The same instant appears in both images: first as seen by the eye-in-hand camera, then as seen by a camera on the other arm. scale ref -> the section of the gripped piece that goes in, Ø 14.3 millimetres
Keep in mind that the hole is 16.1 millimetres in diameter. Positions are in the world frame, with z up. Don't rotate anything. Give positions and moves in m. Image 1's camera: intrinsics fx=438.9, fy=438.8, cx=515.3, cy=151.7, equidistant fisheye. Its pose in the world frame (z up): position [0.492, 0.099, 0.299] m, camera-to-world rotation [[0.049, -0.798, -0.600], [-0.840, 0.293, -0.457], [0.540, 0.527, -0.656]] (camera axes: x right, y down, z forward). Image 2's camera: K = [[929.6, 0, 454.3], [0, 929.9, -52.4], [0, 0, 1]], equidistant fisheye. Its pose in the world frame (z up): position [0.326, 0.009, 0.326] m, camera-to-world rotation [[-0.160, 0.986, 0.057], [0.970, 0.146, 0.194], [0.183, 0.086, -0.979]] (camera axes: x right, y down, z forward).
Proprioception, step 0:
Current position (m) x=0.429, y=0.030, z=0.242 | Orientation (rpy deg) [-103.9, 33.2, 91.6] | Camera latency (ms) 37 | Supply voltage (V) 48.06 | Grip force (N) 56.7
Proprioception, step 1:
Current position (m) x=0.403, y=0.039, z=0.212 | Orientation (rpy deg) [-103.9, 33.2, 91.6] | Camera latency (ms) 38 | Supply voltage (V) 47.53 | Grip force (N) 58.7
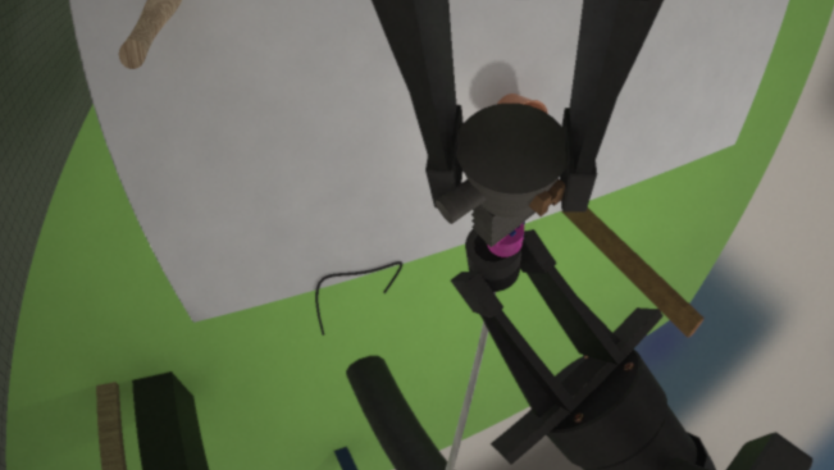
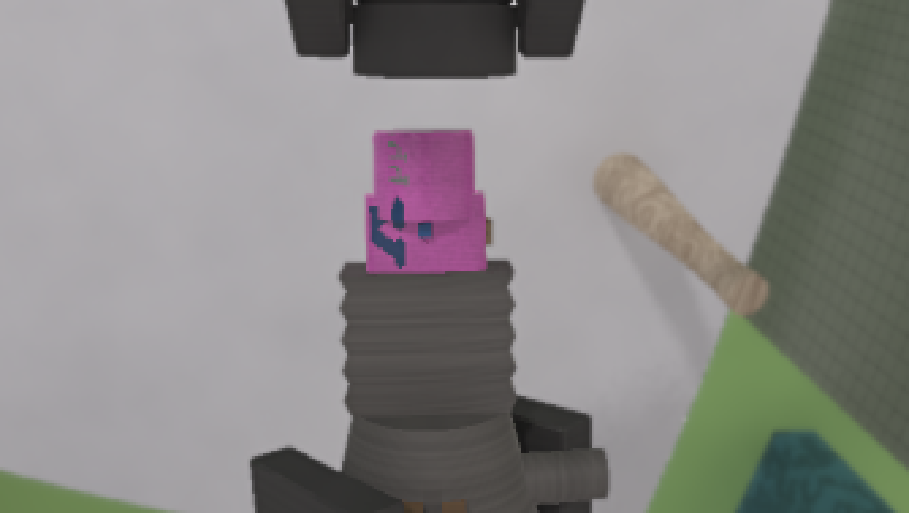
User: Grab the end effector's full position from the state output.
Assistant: x=0.403, y=0.039, z=0.212

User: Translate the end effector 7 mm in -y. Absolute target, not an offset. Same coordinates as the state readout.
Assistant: x=0.403, y=0.032, z=0.212

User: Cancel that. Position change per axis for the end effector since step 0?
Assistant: x=-0.026, y=0.009, z=-0.030
